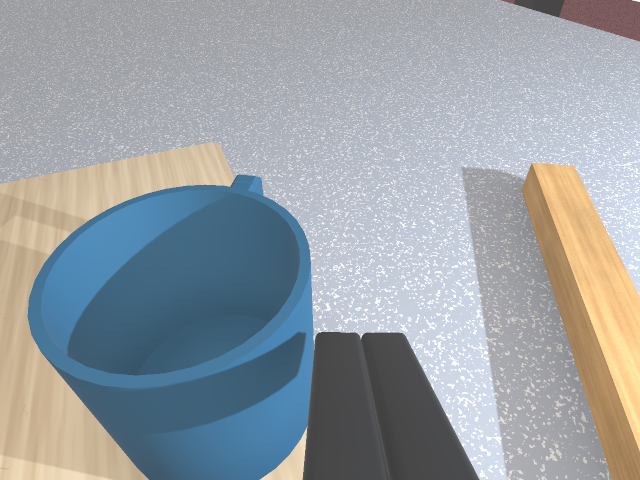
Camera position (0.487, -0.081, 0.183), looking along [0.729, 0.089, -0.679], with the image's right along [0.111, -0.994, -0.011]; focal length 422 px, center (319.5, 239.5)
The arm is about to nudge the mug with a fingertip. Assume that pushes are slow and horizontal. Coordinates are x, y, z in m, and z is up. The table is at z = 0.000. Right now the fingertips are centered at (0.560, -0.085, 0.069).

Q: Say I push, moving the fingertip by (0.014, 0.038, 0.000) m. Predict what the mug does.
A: It slides along with almost no turn.
